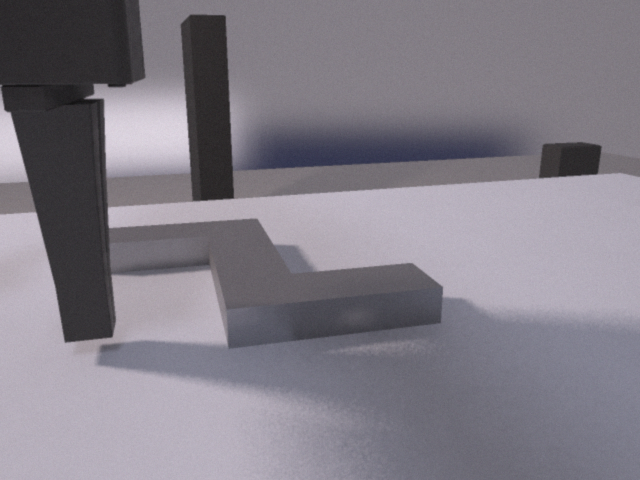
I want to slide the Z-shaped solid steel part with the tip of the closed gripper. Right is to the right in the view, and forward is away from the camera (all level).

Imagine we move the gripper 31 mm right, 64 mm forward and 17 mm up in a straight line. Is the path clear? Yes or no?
Yes
